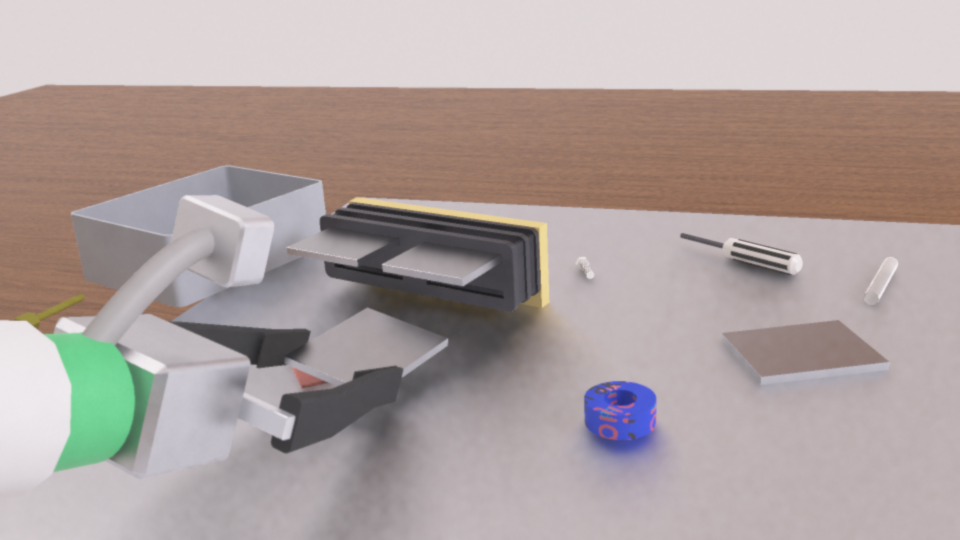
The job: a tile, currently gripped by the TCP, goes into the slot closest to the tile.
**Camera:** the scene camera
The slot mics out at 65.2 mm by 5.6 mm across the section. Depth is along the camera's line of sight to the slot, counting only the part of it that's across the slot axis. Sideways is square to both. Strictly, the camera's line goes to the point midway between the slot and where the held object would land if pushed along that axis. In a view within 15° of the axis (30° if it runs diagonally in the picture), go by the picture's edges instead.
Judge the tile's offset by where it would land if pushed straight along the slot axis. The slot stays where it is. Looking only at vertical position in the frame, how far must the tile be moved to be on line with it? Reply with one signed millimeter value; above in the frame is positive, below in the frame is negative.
+1 mm
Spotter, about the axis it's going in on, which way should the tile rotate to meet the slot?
Counterclockwise
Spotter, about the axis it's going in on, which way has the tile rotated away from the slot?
Clockwise
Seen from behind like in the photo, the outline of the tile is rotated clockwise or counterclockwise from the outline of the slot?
clockwise
